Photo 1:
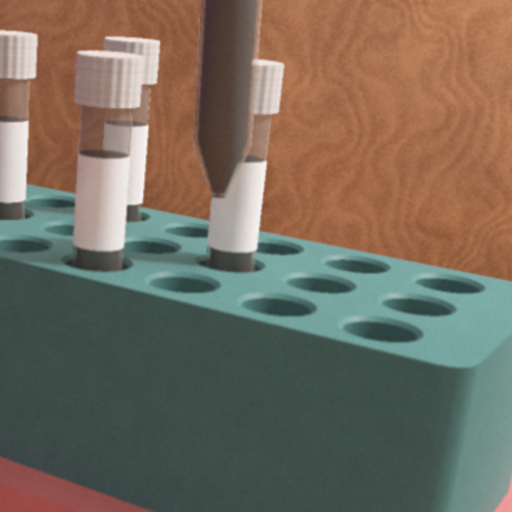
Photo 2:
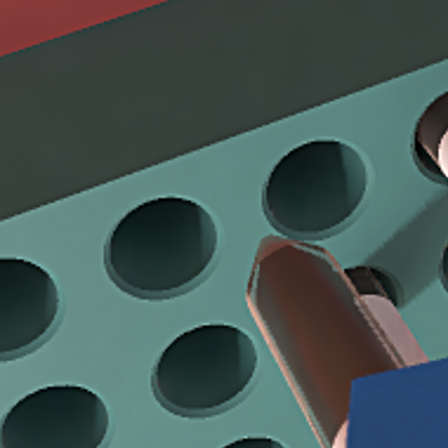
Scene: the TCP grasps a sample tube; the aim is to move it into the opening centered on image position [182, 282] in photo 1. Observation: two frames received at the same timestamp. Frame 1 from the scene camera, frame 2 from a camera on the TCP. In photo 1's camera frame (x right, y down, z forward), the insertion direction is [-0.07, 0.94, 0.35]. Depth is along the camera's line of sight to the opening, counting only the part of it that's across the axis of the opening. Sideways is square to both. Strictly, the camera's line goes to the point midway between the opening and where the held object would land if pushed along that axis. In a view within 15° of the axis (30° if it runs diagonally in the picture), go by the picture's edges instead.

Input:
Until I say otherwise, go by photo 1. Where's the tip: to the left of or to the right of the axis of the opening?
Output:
Right
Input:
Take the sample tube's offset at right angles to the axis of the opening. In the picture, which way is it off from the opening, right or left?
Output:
right
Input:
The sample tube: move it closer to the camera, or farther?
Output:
Farther
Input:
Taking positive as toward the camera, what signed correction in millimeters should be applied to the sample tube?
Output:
-15.4 mm
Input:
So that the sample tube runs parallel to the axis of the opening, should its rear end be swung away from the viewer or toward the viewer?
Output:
Away
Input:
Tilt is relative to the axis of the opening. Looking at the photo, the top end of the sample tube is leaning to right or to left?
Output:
left
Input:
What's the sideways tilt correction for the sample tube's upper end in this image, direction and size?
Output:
Right, 2.0°
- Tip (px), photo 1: (218, 196)
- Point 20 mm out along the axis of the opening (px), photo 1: (190, 201)
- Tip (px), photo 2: (269, 245)
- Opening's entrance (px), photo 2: (319, 190)
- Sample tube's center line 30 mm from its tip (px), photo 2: (340, 365)
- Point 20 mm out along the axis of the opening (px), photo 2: (360, 255)
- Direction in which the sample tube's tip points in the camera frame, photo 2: [-0.38, -0.38, 0.84]
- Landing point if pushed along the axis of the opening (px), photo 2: (225, 162)
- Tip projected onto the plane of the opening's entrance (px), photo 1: (207, 302)
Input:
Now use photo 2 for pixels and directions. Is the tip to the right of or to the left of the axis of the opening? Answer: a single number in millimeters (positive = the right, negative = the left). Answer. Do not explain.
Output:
-10.2
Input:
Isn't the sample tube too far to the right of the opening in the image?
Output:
No
